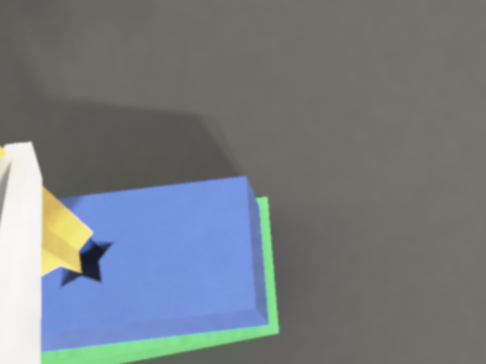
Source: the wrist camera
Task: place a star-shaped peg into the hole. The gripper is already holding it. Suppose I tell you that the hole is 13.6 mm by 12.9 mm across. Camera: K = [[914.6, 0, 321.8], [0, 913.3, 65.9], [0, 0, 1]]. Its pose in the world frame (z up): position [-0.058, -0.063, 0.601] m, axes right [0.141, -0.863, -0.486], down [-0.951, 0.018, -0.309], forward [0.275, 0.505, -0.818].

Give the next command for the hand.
Swing the star-shaped peg's tail end 7° left and 5° up in the image, pivoting on its tip. Shift the star-shaped peg 0.0009 m up in the image. Then guide it straight in.

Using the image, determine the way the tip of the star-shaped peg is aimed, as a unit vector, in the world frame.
[-0.06, 0.54, -0.84]

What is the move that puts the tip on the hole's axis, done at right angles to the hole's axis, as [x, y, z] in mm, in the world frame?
[0.9, 0.3, 0.0]

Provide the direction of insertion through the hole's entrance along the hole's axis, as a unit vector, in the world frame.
[-0.12, 0.42, -0.90]

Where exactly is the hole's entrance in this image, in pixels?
[80, 256]

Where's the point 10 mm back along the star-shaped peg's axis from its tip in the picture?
[48, 238]

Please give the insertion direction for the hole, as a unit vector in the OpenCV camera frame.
[0.06, 0.40, 0.91]

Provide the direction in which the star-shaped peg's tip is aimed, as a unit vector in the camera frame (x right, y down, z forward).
[-0.07, 0.33, 0.94]

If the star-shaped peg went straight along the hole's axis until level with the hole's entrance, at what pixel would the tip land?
[80, 260]

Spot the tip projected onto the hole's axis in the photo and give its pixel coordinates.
[59, 241]

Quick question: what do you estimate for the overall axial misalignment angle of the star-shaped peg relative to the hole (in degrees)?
9
